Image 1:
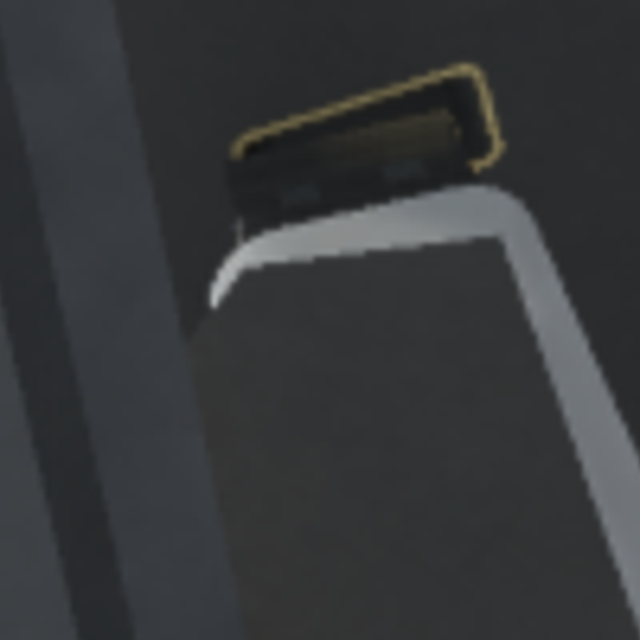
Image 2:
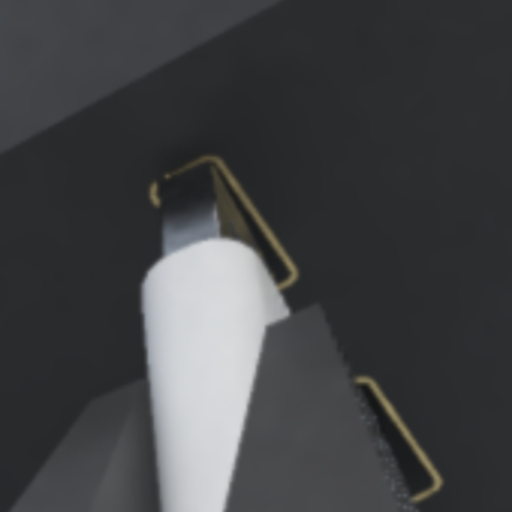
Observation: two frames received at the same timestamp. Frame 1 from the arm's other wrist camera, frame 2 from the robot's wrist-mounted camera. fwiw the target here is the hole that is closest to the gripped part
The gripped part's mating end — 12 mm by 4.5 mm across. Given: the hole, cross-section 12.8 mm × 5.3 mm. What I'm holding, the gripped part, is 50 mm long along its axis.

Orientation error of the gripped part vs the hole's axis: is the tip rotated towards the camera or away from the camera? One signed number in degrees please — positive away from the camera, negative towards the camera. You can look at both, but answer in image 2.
0
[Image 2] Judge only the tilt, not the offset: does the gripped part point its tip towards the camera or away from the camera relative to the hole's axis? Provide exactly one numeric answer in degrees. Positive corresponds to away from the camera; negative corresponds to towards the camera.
0
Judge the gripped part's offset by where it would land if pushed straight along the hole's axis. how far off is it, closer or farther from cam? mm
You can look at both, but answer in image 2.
closer, 2 mm
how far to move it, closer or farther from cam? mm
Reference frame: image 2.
farther, 2 mm
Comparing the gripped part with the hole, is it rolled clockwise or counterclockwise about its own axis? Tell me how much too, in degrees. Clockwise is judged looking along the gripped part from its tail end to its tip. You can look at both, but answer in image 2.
5° clockwise
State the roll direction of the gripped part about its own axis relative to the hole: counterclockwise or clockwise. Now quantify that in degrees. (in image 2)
5° clockwise
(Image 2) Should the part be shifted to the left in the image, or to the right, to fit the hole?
It should be shifted to the right.
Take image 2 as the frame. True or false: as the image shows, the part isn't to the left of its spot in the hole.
False
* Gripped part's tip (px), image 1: (342, 171)
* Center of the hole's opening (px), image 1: (368, 149)
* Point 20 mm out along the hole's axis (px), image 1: (434, 343)
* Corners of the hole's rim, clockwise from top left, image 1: (237, 142), (473, 68), (496, 154), (264, 229)
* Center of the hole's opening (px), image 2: (224, 233)
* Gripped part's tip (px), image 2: (215, 229)
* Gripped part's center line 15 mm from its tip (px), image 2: (233, 354)
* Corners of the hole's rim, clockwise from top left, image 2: (151, 189), (212, 156), (295, 276), (235, 307)
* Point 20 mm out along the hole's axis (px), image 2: (250, 402)
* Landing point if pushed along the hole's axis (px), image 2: (213, 218)
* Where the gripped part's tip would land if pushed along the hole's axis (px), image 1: (338, 158)
